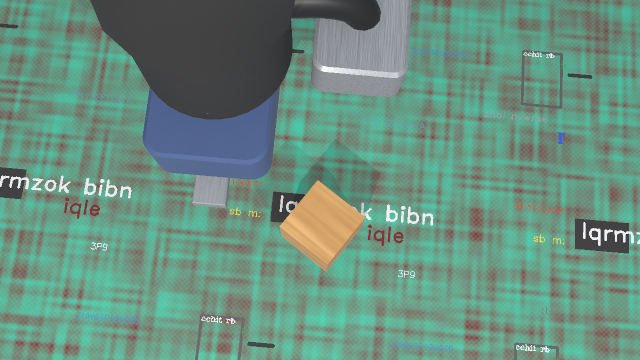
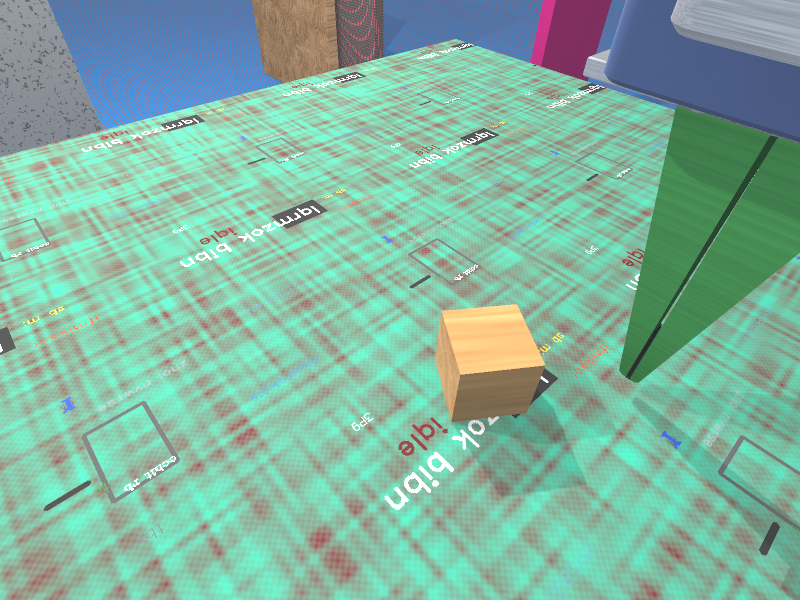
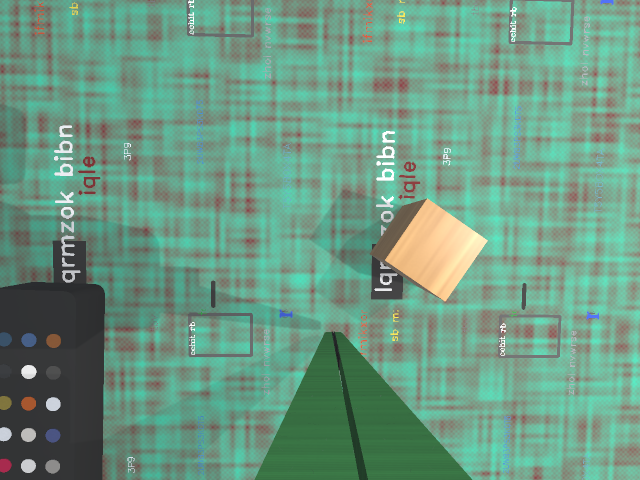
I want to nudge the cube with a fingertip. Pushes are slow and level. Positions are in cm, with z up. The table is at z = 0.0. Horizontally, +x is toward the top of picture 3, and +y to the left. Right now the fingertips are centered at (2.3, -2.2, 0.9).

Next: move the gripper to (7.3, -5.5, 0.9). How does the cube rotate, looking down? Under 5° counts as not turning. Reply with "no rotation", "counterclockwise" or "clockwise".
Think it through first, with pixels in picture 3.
The push goes from (333, 335) to (394, 241).
In picture 3, it goes mostly up.
The center of mass is at (421, 248). Projected to the push's height, it's at (415, 247).
The push's line passes left of the center of mass.
Pushing up, left of the center of mass, turns it clockwise.
Answer: clockwise

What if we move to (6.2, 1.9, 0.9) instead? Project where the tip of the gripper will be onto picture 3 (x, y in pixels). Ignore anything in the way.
(255, 262)
